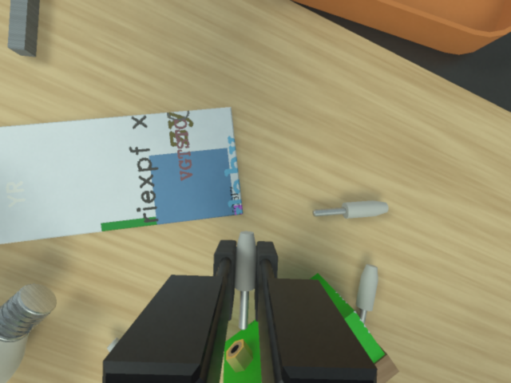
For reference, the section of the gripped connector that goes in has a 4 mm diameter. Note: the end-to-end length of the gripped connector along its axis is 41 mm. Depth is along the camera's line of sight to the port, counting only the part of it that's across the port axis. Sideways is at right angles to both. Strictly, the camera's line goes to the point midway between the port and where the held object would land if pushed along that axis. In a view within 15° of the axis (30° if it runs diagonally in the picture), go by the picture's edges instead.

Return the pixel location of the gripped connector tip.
(243, 327)
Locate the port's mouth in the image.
(234, 349)
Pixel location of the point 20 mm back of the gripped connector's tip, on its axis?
(244, 282)
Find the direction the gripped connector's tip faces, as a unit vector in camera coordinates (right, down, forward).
[-0.04, 1.00, 0.04]
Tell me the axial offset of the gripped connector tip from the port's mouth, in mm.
7.8 mm
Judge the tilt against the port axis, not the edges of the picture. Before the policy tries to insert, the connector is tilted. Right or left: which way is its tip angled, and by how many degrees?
Left, 34 degrees
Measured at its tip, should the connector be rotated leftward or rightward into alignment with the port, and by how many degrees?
Rightward, 34°
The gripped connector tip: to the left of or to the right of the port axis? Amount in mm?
right, 7.8 mm
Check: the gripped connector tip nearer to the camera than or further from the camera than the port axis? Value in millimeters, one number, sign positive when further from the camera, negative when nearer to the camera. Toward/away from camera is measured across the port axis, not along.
-7.2
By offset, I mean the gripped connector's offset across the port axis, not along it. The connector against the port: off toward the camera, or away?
toward the camera
